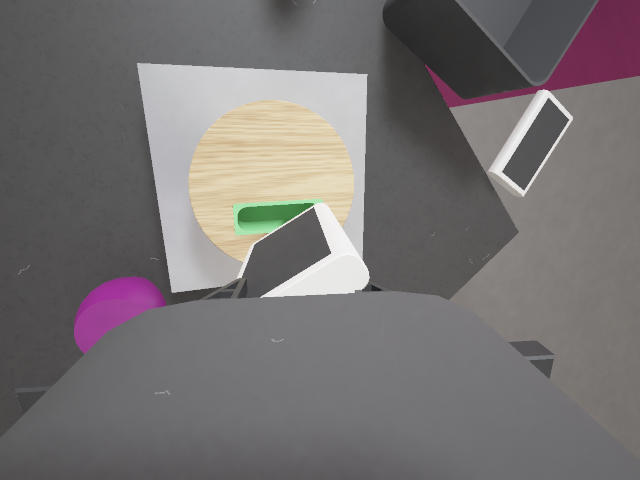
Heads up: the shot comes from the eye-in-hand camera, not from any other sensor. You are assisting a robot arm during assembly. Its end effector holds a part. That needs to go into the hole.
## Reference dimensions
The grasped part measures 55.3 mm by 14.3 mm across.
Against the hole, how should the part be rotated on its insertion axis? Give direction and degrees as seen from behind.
Clockwise 31°
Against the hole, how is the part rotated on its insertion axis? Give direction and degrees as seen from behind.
Anticlockwise 31°
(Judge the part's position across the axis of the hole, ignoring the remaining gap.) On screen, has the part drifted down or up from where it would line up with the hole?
Down
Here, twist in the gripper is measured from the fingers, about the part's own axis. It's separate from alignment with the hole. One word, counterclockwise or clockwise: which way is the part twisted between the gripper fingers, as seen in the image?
counterclockwise
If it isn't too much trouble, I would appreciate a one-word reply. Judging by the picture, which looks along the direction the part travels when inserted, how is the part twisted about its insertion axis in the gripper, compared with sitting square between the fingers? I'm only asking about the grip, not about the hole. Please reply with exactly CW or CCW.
CCW
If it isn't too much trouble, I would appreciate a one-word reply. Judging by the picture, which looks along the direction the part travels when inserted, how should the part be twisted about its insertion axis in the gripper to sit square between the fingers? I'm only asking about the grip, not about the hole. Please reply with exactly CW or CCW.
CW
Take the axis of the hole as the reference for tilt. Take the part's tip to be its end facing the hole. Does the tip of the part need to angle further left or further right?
Further left
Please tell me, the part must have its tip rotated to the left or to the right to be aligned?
To the left.
